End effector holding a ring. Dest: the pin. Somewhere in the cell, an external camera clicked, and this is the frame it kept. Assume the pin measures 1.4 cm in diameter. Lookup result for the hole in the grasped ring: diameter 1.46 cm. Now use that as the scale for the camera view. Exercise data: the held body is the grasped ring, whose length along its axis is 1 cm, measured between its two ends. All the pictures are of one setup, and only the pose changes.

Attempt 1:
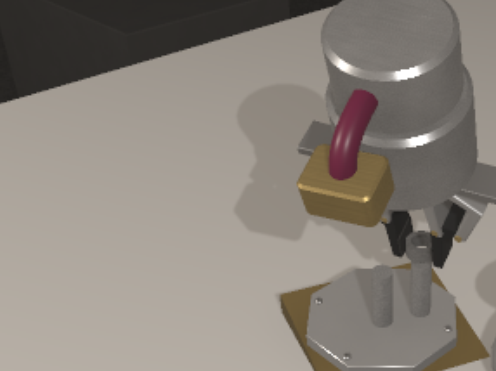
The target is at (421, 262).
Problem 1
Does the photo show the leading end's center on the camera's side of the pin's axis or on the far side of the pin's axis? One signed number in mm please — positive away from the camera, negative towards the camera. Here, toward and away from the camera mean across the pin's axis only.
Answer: 0.0
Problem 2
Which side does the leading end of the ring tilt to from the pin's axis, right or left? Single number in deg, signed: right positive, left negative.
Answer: 0
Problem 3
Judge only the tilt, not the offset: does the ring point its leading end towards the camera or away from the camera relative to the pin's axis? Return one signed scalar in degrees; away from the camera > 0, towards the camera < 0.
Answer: 0

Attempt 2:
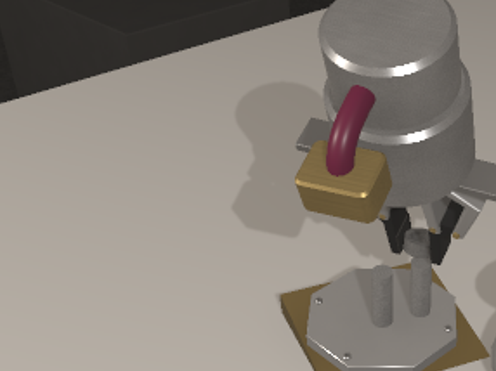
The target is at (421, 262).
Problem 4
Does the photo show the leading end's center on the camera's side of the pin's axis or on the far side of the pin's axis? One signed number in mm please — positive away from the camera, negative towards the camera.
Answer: 1.5
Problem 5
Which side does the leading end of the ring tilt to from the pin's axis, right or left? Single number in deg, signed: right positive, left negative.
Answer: -6
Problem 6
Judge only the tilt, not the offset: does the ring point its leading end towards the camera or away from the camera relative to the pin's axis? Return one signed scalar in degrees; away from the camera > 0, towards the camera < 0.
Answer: -7

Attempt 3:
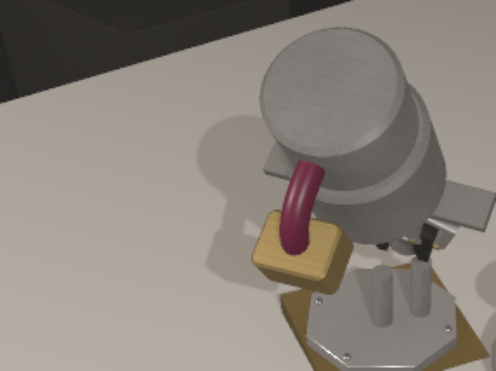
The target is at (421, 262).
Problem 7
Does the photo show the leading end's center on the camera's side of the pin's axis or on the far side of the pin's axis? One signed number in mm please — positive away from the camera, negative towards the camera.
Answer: -4.0
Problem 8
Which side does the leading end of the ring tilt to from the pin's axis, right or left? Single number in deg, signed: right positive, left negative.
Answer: -10
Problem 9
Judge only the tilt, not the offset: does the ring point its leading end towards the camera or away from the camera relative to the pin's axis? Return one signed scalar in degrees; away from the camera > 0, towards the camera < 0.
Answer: 3
